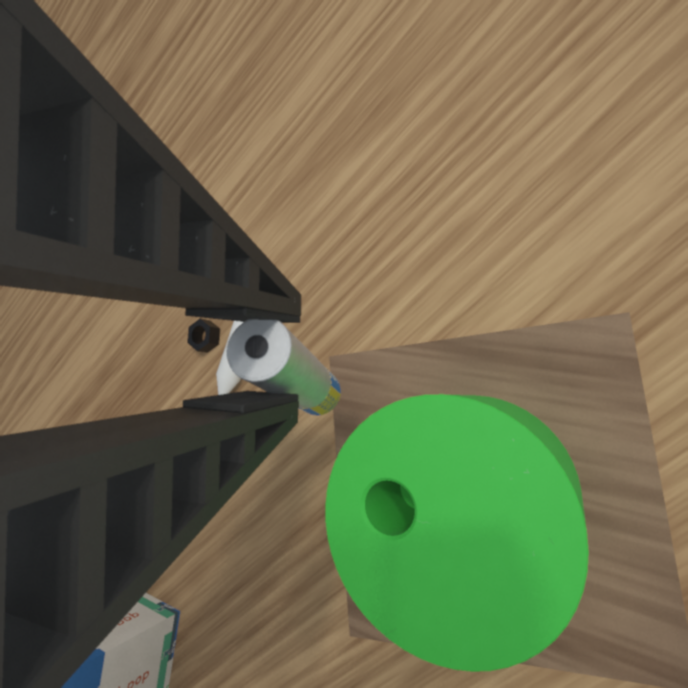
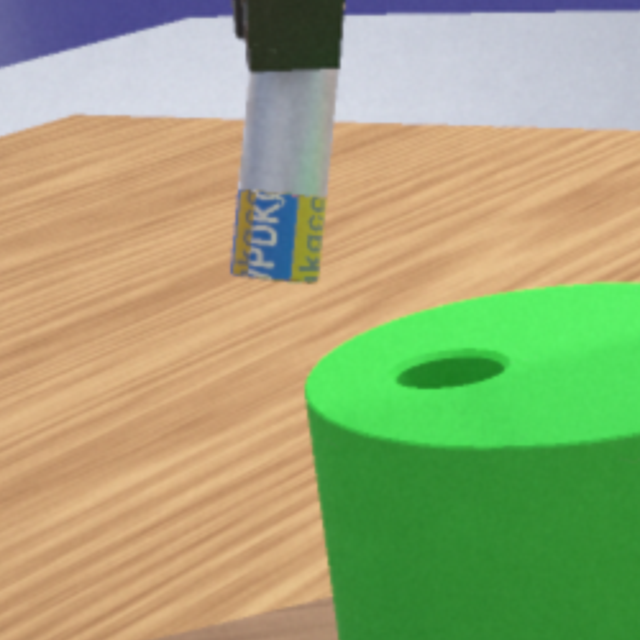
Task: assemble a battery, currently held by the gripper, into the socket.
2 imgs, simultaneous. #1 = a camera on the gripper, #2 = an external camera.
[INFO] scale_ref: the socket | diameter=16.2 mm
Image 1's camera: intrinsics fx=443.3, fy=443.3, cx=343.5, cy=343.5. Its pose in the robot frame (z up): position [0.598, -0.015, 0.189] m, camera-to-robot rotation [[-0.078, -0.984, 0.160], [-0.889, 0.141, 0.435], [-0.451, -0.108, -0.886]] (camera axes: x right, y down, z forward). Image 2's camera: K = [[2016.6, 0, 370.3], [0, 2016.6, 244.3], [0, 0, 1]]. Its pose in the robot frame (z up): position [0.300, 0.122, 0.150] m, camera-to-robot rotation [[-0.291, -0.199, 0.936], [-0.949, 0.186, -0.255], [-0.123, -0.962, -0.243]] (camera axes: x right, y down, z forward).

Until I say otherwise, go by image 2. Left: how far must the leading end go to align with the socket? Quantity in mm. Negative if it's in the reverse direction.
-24.8
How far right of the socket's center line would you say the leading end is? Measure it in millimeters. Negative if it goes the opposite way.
-24.8
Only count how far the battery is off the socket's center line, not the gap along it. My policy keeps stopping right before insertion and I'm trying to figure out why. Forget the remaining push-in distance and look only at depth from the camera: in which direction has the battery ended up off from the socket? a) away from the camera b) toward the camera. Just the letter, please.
a
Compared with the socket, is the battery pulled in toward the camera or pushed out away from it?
Pushed out
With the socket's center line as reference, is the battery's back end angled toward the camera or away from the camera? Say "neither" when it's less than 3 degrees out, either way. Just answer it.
away
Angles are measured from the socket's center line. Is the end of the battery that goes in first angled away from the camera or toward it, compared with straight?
toward
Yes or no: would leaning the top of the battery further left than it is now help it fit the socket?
yes
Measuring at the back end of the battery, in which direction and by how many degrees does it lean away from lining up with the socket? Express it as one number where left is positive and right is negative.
-13°
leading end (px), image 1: (318, 392)
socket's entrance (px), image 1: (387, 508)
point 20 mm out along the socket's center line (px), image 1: (360, 525)
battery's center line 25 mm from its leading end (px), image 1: (294, 374)
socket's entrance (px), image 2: (449, 368)
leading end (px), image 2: (274, 279)
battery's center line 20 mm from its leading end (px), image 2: (286, 155)
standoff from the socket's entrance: 8.7 mm
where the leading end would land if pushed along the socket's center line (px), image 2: (281, 330)
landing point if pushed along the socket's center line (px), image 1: (331, 393)
